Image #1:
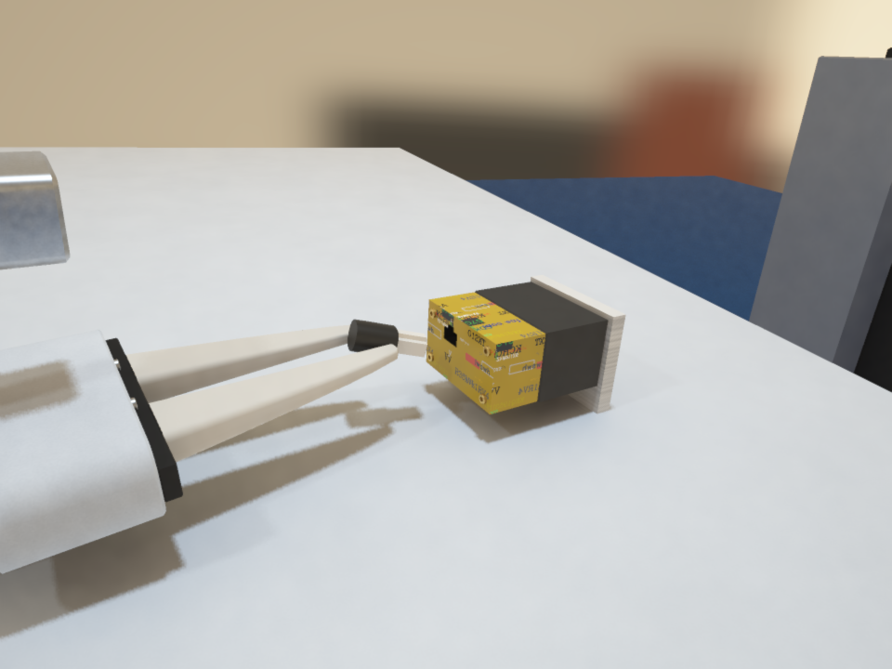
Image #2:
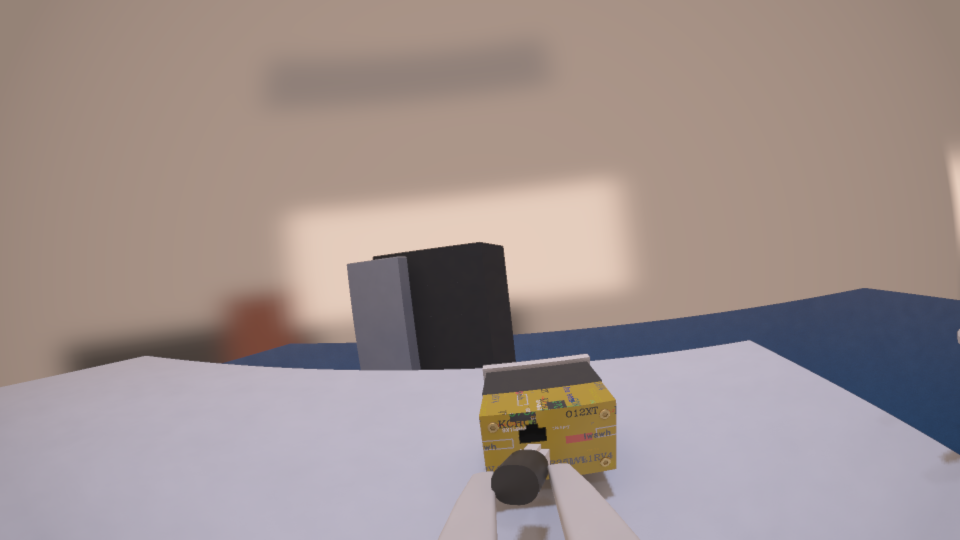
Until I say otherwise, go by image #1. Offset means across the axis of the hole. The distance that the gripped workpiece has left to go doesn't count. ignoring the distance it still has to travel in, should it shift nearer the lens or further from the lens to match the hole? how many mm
nearer the lens, 1.1 mm

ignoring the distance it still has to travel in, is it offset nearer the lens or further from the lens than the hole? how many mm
further from the lens, 1.1 mm

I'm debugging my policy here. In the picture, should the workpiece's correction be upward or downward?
Upward

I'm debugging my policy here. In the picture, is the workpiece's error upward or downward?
Downward

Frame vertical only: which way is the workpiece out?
Toward the bottom

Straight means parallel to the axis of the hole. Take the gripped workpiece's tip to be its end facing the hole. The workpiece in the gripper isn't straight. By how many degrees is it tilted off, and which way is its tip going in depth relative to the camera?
5°, tip toward the camera

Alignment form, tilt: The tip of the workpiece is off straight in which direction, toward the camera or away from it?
The tip is off straight by 5° toward the camera.

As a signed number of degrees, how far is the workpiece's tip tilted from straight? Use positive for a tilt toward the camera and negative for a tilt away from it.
+5°

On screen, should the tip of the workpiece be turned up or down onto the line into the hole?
up

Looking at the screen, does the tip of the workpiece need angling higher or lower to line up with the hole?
Higher

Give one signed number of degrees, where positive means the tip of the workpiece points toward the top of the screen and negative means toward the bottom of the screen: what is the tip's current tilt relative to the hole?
-19
